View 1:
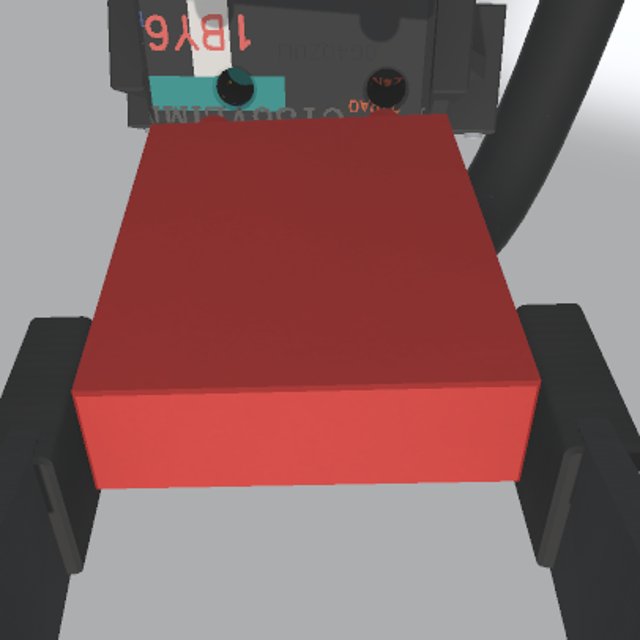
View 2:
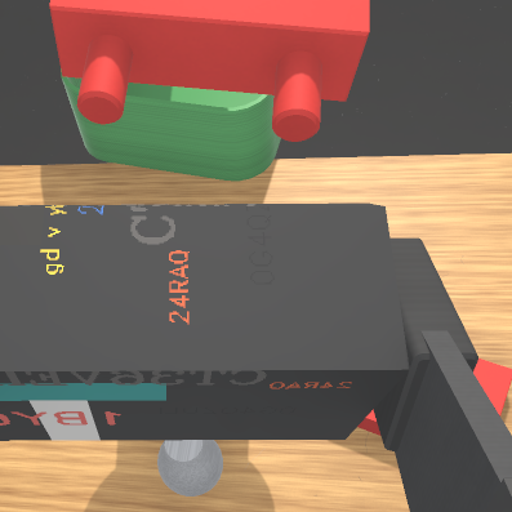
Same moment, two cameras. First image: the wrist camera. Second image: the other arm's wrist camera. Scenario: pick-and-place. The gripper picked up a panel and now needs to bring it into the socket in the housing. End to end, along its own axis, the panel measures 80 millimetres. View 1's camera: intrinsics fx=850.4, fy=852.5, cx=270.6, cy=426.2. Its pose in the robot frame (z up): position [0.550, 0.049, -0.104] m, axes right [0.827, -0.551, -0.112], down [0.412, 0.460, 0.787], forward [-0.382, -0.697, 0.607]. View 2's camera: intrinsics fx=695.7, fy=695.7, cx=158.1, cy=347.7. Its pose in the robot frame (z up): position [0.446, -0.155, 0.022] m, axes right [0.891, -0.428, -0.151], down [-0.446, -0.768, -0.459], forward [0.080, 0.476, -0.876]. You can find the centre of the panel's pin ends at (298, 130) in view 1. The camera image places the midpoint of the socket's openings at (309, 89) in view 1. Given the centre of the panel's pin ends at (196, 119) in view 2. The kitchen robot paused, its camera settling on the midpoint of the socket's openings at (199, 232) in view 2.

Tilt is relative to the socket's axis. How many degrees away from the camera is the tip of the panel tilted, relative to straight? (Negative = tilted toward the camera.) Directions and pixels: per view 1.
2°
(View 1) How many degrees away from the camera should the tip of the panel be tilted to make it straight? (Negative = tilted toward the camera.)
-2°
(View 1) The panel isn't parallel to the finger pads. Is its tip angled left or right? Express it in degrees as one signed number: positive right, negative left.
0
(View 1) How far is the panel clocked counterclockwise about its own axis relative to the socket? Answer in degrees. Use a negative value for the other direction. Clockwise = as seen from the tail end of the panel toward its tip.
0
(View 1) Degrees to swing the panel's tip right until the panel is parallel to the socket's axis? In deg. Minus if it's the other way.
7
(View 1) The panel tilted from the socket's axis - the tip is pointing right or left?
left
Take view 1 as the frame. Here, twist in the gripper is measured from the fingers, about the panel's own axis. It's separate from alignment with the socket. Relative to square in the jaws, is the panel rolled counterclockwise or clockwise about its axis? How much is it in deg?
0°
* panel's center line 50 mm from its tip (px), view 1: (301, 284)
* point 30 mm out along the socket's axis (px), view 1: (290, 156)
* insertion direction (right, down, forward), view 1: [0.14, -0.66, 0.74]
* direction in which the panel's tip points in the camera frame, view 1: [0.01, -0.67, 0.75]
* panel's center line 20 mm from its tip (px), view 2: (209, 20)
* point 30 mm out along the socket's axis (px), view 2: (195, 66)
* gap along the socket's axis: 19.6 mm
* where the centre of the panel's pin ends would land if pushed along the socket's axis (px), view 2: (200, 233)
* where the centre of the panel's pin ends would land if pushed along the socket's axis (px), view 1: (309, 88)
